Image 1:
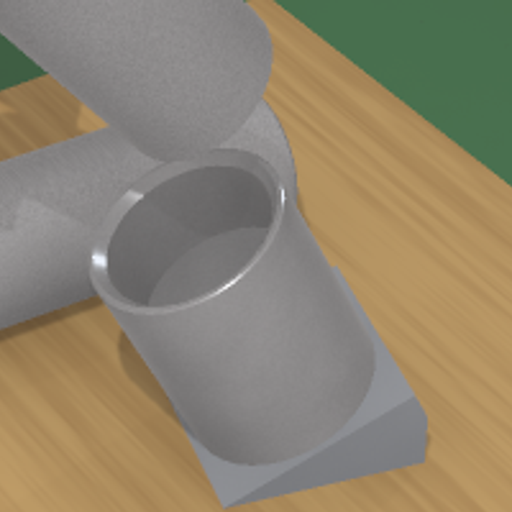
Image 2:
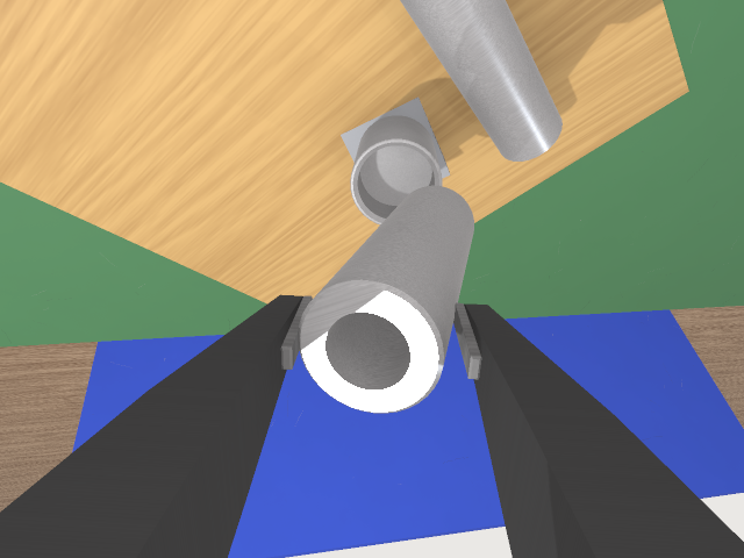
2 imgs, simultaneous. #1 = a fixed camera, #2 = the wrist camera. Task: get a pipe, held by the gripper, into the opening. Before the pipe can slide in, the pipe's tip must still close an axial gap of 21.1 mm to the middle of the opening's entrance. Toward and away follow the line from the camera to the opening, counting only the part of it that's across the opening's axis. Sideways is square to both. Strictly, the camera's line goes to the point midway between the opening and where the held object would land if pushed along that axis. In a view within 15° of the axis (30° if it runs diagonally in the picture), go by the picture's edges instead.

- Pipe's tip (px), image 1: (196, 81)
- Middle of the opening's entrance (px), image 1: (183, 228)
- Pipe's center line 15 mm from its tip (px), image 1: (153, 42)
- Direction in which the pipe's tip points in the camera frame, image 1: [0.53, 0.33, 0.78]
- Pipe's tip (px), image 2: (433, 225)
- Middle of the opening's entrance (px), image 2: (396, 185)
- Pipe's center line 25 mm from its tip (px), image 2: (425, 242)
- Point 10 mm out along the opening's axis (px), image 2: (396, 193)
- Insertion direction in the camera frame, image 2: [0.05, -0.50, 0.86]
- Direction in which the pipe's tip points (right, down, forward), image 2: [0.25, -0.36, 0.90]
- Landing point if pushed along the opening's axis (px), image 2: (430, 207)
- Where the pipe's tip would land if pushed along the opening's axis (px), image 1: (238, 154)
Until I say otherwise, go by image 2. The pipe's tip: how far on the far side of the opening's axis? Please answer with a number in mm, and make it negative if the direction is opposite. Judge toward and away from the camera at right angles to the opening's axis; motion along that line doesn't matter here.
12
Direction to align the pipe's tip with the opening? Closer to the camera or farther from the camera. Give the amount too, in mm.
12 mm closer
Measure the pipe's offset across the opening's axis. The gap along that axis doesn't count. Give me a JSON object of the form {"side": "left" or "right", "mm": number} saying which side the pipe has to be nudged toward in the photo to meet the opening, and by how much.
{"side": "left", "mm": 15}
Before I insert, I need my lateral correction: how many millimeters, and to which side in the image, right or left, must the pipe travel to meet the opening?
15 mm, left
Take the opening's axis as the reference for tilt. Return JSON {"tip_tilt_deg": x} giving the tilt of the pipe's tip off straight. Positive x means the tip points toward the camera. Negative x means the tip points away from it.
{"tip_tilt_deg": -10}
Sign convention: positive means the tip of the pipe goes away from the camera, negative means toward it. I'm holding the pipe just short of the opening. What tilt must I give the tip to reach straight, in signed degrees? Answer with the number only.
-10
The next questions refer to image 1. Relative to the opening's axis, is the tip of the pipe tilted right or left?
Right
